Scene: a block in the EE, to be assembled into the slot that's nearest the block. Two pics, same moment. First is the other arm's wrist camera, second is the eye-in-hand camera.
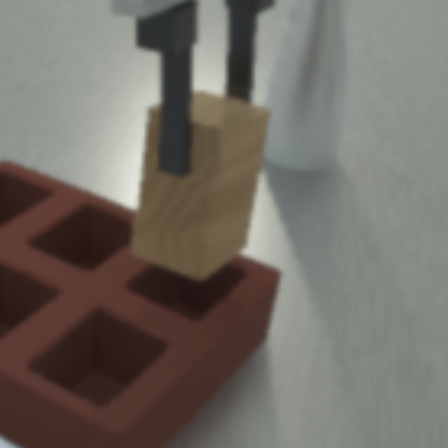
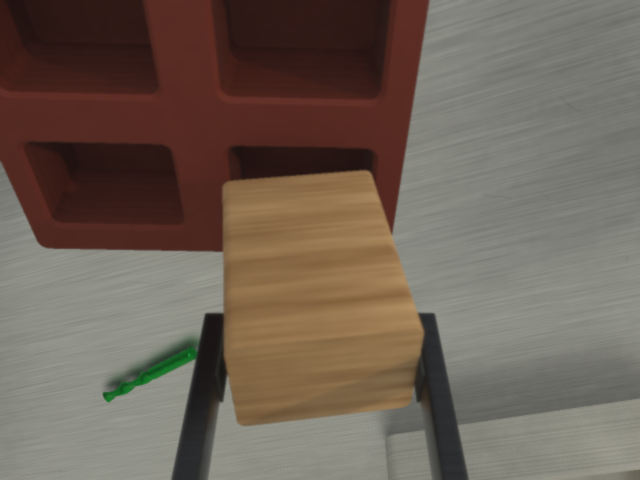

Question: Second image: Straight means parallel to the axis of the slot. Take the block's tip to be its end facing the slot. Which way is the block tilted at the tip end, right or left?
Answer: Left
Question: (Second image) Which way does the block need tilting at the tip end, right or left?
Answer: Right
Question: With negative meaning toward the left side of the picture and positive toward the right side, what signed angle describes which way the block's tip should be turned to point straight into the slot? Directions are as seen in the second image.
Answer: +7°
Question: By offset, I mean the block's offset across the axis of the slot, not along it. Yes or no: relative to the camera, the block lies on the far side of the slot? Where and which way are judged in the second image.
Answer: No
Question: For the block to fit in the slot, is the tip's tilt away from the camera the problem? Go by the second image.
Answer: Yes
